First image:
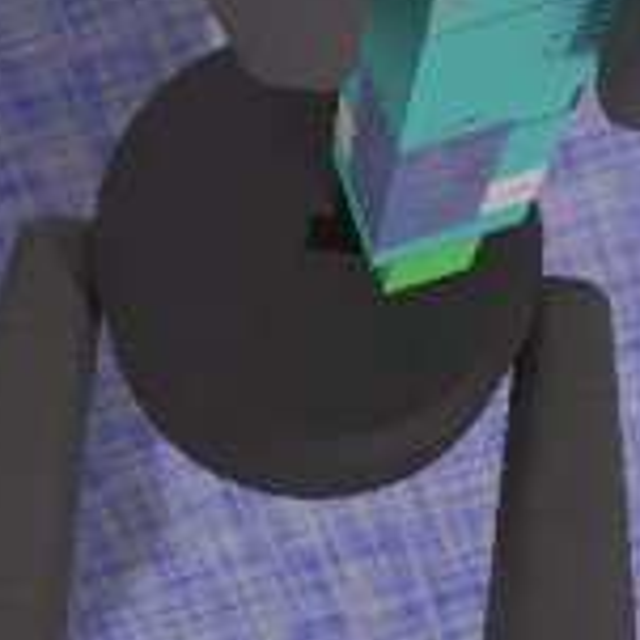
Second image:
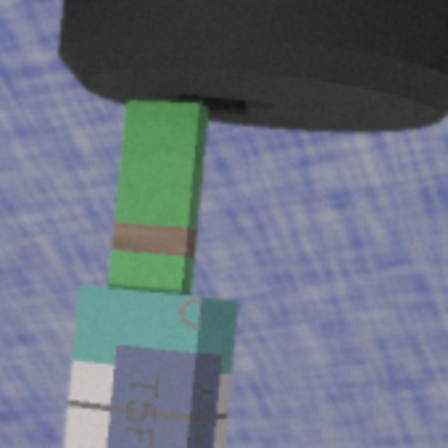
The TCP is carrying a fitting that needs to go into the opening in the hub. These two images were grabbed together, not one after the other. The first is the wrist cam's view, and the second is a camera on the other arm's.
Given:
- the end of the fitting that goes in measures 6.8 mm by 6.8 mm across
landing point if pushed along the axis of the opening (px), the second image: (179, 96)
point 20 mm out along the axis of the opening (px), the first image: (376, 131)
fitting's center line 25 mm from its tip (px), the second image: (150, 398)
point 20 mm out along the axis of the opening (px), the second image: (203, 333)
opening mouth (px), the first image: (362, 203)
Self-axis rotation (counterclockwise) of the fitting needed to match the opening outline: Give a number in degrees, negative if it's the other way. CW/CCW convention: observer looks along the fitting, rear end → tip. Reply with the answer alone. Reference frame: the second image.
-25
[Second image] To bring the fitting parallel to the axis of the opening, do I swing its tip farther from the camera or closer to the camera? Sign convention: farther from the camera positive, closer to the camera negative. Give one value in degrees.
0
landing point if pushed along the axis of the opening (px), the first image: (411, 243)
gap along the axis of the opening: 1.0 mm
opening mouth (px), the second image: (225, 105)
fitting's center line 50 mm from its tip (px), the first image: (473, 32)
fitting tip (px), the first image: (412, 240)
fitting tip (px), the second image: (178, 108)
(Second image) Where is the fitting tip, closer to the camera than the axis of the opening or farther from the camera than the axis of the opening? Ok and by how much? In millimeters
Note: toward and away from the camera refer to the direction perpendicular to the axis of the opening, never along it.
closer, 2.7 mm
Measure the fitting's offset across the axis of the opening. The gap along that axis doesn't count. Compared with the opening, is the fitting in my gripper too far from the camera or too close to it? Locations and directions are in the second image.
It's too close to the camera.
